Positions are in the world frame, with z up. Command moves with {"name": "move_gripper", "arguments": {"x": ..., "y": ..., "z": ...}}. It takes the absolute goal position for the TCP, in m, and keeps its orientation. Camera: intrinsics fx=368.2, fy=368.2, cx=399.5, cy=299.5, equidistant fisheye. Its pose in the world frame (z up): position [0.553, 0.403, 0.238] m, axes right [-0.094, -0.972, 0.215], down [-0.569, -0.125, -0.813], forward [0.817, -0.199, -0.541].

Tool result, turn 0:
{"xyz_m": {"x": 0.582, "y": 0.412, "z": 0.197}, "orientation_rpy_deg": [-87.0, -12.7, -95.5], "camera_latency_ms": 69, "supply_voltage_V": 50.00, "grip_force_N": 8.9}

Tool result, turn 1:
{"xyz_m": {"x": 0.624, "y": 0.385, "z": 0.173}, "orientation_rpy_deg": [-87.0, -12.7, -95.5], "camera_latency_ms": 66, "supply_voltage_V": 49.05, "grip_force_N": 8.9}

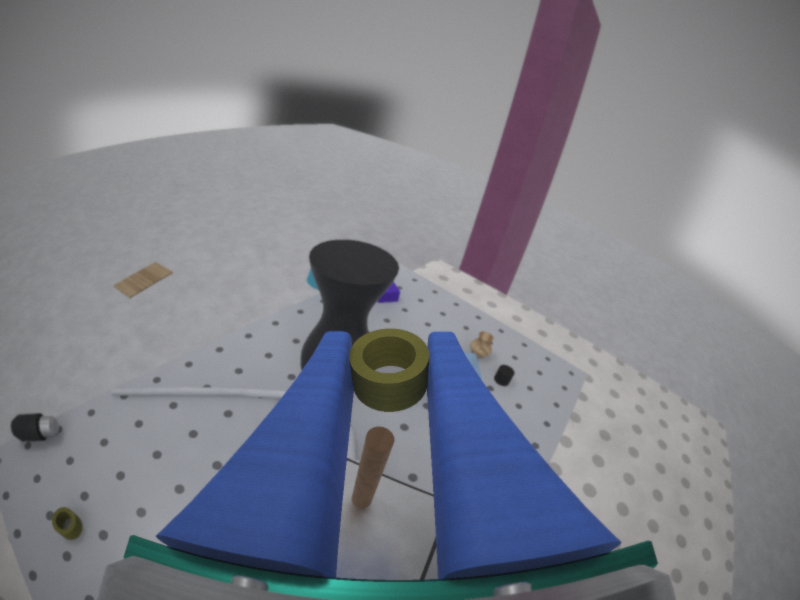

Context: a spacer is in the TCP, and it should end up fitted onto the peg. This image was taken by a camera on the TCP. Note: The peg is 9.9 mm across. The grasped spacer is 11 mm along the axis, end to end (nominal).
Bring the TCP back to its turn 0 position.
{"name": "move_gripper", "arguments": {"x": 0.582, "y": 0.412, "z": 0.197}}

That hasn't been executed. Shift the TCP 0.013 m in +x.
{"name": "move_gripper", "arguments": {"x": 0.637, "y": 0.385, "z": 0.173}}
